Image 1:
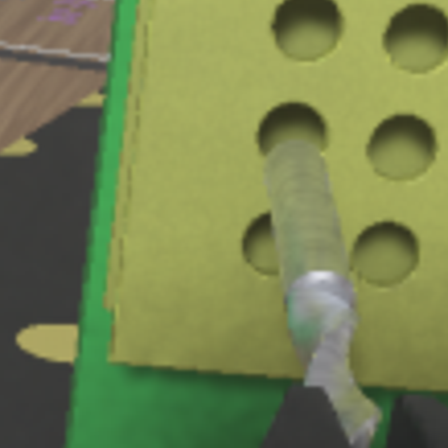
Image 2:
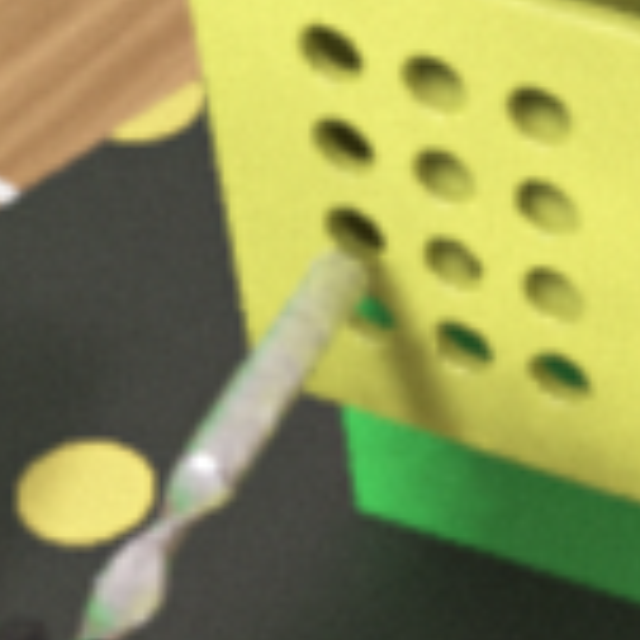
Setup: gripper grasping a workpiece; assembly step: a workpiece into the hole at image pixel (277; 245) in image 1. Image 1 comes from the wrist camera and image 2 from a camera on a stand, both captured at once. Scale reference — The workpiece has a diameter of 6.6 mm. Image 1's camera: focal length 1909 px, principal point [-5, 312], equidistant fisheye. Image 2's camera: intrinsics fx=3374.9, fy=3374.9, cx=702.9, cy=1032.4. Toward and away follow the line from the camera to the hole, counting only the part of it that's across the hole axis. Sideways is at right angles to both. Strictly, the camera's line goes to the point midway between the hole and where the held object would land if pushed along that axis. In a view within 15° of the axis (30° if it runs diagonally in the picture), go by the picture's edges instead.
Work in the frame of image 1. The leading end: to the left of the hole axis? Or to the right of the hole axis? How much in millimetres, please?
5.0 mm right
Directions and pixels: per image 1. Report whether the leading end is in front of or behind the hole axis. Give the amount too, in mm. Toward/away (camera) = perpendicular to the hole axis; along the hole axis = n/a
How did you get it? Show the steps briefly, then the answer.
Image 1: leading end at [294, 165], hole at [277, 245]
Image 2: leading end at [346, 267], hole at [366, 318]
Let g be the gap along the axis, d the offset away from image 1's camera, and s the offset to the right in image 1
s ≈ 5.0 mm
In image 1 it looks -7.3 mm out along the axis: 0.34 g + 0.94 d - 0.03 s = -7.3
In image 2 it looks -3.1 mm out along the axis: 0.79 g + 0.3 d - 0.53 s = -3.1
Solving: g = 2.7 mm, d = -8.6 mm
=> 8.6 mm in front
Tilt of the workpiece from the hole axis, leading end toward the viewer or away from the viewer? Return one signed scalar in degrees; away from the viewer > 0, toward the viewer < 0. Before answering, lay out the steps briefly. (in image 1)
Leading end at [294, 165]
50 mm back along its center line: [340, 411]
If it were straight, that would be at [372, 337]
The difference has a component of 58.6 px away from the viewer
At about 11.05 px/mm, that's 58.6 / 11.05 = 5.3 mm
Its rear end leans asin(5.3 / 50) = 6° that way, so its leading end points toward the viewer
=> -6
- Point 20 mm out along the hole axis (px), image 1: [301, 309]
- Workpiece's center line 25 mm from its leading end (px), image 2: [234, 435]
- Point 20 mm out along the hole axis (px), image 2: [280, 434]
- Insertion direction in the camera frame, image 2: [0.42, -0.75, 0.51]
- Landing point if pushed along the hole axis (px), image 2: [358, 251]
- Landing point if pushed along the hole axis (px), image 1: [291, 158]
